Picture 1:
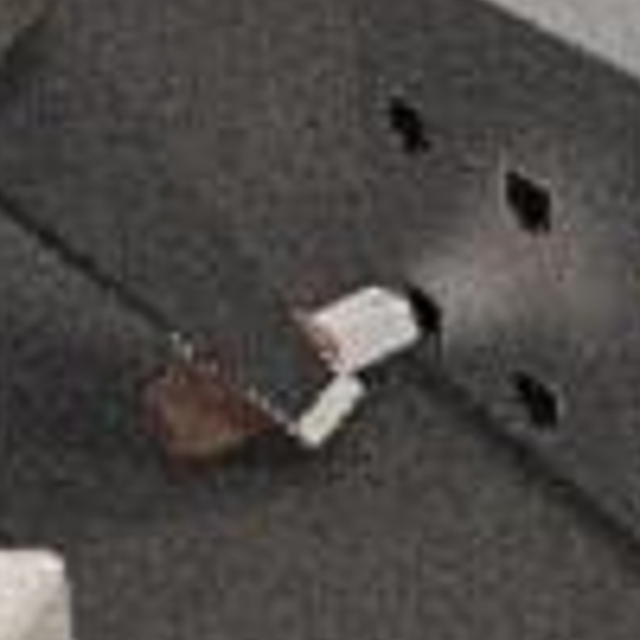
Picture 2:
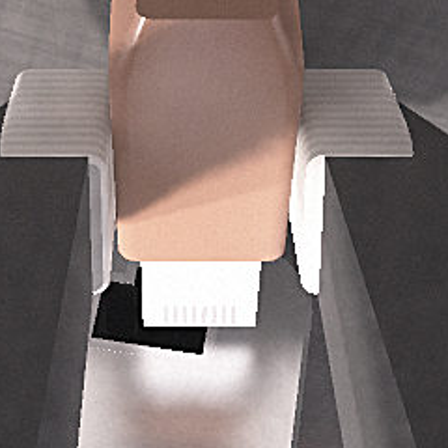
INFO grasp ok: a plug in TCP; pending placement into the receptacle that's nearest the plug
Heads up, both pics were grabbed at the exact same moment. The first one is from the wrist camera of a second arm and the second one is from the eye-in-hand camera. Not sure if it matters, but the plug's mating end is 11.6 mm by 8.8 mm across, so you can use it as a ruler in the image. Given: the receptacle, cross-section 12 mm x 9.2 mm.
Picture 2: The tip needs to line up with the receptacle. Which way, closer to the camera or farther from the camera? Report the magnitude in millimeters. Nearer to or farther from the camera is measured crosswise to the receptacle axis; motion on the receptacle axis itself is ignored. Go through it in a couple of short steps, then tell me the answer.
Picture 2: tip at (198, 300), receptacle at (152, 317)
Picture 1: tip at (396, 311), receptacle at (423, 309)
Let g be the gap along the axis, d the offset away from picture 2's camera, and s the offset to the right in picture 2
s ≈ 4.9 mm
In picture 2 it looks 1.8 mm out along the axis: 0.44 g + 0.9 d - 0.04 s = 1.8
In picture 1 it looks 4.4 mm out along the axis: 0.91 g + 0.17 d + 0.37 s = 4.4
Solving: g = 2.7 mm, d = 0.9 mm
Answer: closer, 0.9 mm
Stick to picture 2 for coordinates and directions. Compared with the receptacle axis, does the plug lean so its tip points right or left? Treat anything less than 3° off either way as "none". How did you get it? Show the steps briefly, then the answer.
Tip at (198, 300)
30 mm back along its center line: (203, 114)
If it were straight, that would be at (210, 143)
The difference has a component of 7.5 px left
At about 11.46 px/mm, that's 7.5 / 11.46 = 0.7 mm
Its rear end leans asin(0.7 / 30) = 1° that way, so its tip points right
Answer: none
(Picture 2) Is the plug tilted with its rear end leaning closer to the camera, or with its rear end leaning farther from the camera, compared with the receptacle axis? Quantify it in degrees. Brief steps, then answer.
Tip at (198, 300)
30 mm back along its center line: (203, 114)
If it were straight, that would be at (210, 143)
The difference has a component of 29.3 px farther from the camera
At about 9.45 px/mm, that's 29.3 / 9.45 = 3.1 mm
Its rear end leans asin(3.1 / 30) = 6° that way, so its tip points closer to the camera
Answer: farther, 6°
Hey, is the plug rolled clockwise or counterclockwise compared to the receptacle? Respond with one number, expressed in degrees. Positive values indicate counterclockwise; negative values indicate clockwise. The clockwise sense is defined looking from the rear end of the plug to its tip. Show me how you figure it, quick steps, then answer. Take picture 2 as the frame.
Across its tip, its midline runs from (144, 300) to (253, 300)
Matched to the receptacle, that would run from (144, 292) to (253, 307)
So it's rolled about 9° counterclockwise
Answer: 9
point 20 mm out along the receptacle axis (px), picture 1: (318, 347)
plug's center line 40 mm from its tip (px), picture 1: (191, 412)
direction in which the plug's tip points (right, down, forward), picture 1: [0.80, -0.47, 0.37]
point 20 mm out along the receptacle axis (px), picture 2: (153, 223)
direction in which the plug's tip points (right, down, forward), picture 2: [0.00, 0.65, 0.76]
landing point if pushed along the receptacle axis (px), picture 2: (197, 311)
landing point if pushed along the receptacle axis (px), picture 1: (410, 306)
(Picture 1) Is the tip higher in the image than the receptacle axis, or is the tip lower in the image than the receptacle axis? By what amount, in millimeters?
higher, 1.2 mm
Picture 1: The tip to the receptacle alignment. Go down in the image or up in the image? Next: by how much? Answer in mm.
down, 1.2 mm
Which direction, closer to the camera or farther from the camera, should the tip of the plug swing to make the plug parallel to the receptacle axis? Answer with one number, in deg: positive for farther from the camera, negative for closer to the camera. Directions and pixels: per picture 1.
1
